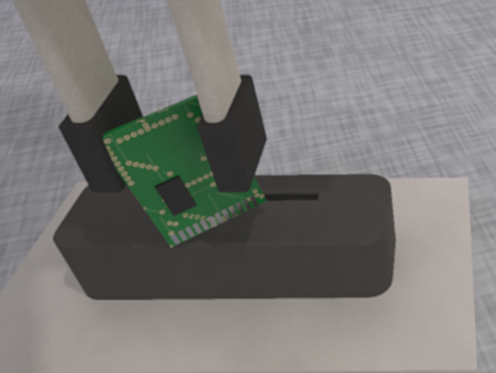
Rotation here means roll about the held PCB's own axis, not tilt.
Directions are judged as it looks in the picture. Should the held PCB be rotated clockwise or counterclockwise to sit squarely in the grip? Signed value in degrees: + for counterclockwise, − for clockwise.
-31
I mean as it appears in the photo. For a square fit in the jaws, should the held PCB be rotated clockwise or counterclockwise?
Clockwise
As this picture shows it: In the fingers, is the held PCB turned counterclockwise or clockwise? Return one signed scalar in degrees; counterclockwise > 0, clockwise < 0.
31
